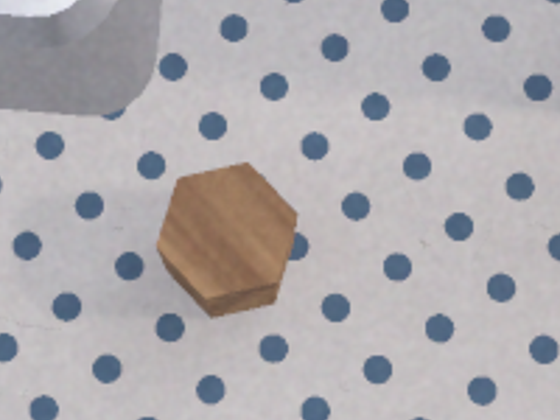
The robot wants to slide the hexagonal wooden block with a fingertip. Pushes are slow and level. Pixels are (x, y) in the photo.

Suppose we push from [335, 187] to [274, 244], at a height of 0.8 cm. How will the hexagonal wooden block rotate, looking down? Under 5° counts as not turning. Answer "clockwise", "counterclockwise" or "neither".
clockwise
